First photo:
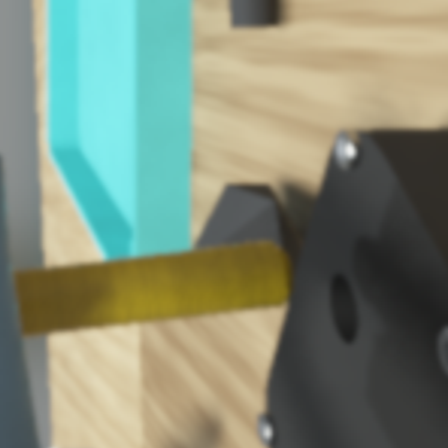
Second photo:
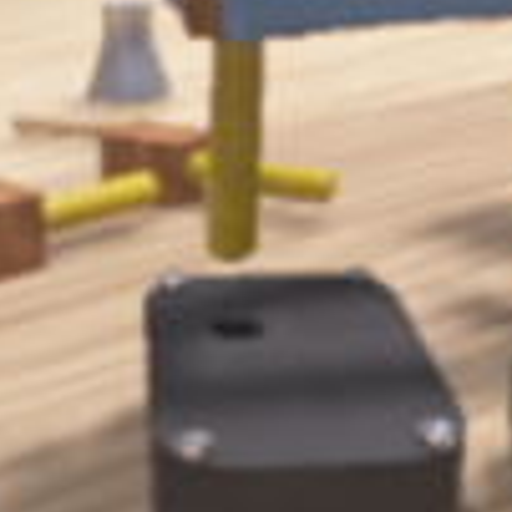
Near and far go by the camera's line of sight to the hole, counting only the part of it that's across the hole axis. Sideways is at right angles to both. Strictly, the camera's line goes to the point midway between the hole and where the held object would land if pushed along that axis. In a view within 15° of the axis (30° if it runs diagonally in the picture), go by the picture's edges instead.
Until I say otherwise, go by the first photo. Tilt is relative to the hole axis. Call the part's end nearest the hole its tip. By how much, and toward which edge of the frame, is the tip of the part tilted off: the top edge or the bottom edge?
5° toward the top edge

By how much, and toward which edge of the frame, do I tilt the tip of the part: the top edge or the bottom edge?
5° toward the bottom edge

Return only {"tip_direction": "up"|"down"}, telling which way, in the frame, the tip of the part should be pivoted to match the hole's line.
{"tip_direction": "down"}

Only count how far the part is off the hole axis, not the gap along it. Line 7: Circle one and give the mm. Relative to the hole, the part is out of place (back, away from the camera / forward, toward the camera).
Forward, toward the camera, 5.7 mm

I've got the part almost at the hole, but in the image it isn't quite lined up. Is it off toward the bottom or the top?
top

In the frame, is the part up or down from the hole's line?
It's up from the line in the frame.

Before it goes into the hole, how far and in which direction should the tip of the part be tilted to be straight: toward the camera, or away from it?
3° away from the camera

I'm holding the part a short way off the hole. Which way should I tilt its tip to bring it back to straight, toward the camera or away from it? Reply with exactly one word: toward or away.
away

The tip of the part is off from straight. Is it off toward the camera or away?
toward
